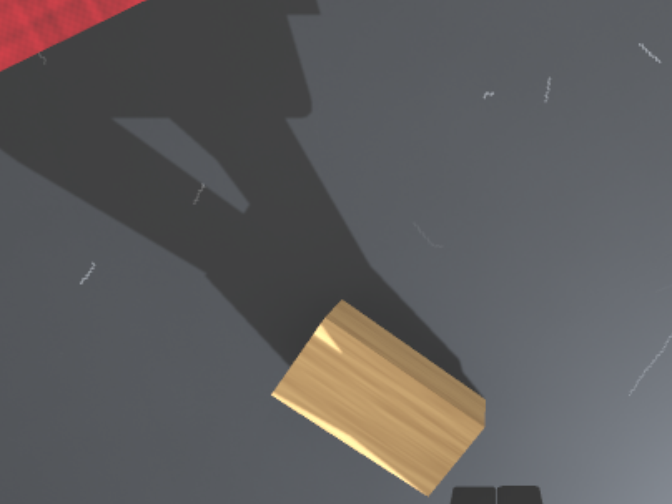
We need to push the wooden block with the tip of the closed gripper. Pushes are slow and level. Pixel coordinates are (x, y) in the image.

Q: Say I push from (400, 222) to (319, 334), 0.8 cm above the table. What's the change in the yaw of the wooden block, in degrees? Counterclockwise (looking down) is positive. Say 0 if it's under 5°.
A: 30
